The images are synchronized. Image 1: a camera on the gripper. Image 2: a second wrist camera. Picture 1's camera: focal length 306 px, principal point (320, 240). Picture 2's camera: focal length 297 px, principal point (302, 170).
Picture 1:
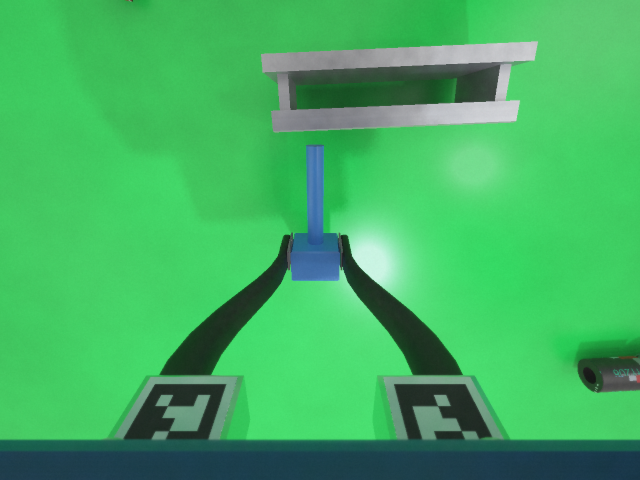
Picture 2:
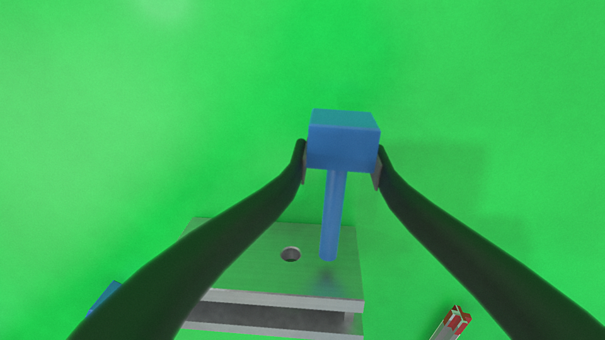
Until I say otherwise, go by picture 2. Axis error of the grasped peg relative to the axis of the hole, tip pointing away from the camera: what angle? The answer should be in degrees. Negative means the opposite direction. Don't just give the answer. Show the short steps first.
If it were straight, the grasped peg would be seen about 47° from end-on
It's seen about 50° from end-on
Its rear end leans 50 - 47 = 3° away from the camera, so its tip points towards the camera
Answer: -3
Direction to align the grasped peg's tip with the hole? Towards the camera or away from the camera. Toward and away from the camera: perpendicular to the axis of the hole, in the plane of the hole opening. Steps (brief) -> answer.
Picture 2: tip at (327, 255), hole at (290, 253)
Picture 1: tip at (314, 145), hole at (353, 127)
Let g be the gap along the axis, d the offset away from picture 2's camera, and s the offset to the right in picture 2
s ≈ 12.7 mm
In picture 2 it looks -0.7 mm out along the axis: 0.73 g + 0.69 d - 0.05 s = -0.7
In picture 1 it looks 5.2 mm out along the axis: 1.0 g - 0.03 d = 5.2
Solving: g = 5.0 mm, d = -5.4 mm
Answer: Away
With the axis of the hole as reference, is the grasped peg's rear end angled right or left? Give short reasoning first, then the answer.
Tip at (327, 255)
30 mm back along its center line: (336, 173)
If it were straight, that would be at (332, 175)
The difference has a component of 4.3 px right
At about 3.5 px/mm, that's 4.3 / 3.5 = 1.2 mm
Its rear end leans asin(1.2 / 30) = 2° that way, so its tip points left
Answer: Right
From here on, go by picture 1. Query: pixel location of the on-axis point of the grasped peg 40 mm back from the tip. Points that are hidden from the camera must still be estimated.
(315, 254)
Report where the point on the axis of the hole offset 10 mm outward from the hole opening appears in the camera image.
(353, 158)
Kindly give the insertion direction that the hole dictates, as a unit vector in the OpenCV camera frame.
[-0.04, -0.93, -0.37]
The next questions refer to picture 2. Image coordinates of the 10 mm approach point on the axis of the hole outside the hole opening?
(290, 231)
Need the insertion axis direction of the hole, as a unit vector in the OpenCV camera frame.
[-0.01, 0.89, 0.46]
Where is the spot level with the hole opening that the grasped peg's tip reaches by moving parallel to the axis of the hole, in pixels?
(327, 266)
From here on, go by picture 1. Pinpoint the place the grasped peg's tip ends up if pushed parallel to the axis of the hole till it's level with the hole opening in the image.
(314, 129)
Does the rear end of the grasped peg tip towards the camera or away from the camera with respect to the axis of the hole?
Away
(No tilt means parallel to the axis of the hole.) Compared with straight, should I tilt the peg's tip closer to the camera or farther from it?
Farther from the camera.
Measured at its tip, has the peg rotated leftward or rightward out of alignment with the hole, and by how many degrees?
Rightward, 2°
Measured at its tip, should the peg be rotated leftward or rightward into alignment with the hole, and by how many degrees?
Leftward, 2°
